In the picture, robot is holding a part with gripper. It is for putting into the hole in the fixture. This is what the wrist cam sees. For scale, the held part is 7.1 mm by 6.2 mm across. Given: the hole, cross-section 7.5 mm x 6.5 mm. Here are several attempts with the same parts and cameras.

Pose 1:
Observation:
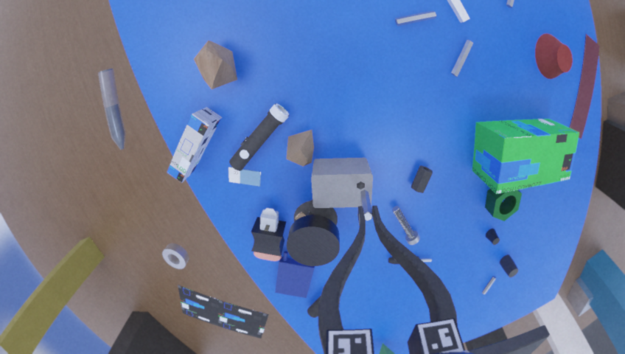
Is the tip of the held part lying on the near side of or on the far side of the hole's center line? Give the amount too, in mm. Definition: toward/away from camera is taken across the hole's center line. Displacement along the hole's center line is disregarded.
far side, 3.1 mm

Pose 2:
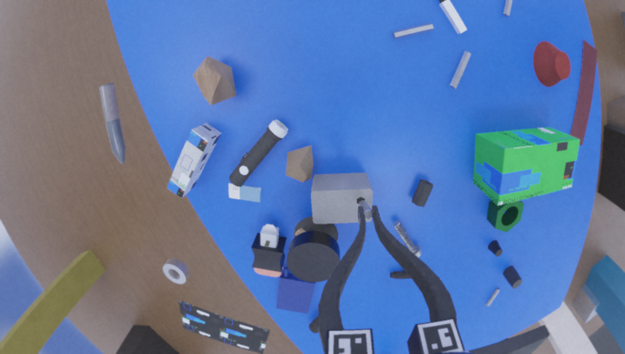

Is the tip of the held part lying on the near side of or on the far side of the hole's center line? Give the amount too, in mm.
far side, 1.2 mm
